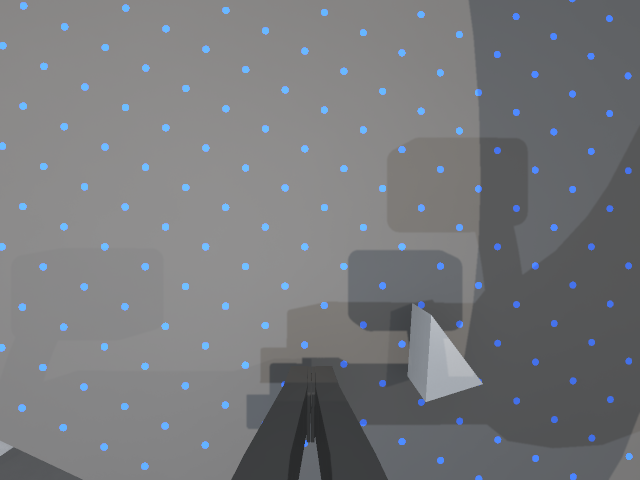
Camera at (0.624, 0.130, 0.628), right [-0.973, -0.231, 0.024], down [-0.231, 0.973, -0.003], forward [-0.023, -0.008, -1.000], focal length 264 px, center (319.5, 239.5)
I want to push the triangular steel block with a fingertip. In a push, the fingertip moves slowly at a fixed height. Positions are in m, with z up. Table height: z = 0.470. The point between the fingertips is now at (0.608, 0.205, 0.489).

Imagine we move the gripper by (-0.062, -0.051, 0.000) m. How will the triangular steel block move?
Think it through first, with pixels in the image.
The push goes from (311, 386) to (446, 319).
In the image, it goes mostly right.
The center of mass is at (435, 355). Projected to the push's height, it's at (440, 361).
The push's line passes above the center of mass.
Pushing right, above the center of mass, turns it clockwise.
Answer: It slides, and turns clockwise by about 50° (seen from above).

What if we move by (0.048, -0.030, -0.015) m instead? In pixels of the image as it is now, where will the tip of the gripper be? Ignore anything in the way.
(242, 303)

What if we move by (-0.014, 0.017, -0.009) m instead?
(329, 412)

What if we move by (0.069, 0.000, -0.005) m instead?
(186, 353)

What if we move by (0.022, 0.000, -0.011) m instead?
(273, 367)
